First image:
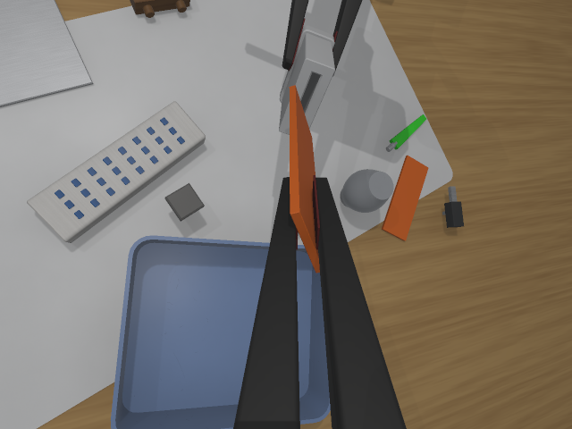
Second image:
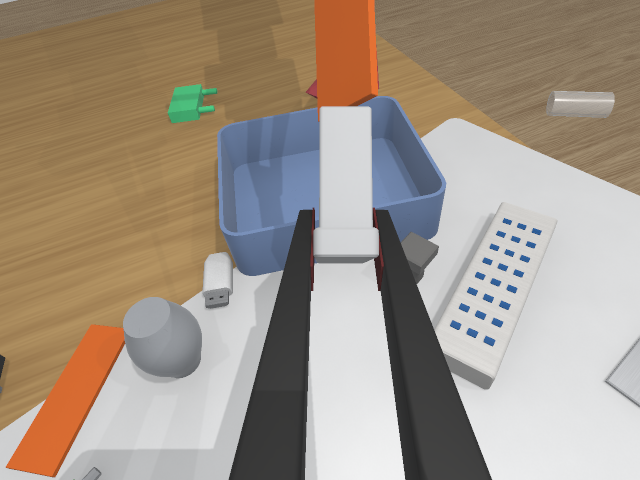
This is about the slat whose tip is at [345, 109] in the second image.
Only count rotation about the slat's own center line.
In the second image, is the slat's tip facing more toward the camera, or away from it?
Toward

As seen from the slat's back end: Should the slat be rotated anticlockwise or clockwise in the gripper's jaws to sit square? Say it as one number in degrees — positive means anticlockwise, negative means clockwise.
-18

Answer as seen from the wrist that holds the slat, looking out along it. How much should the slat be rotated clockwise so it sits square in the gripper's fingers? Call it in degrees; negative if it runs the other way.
+18
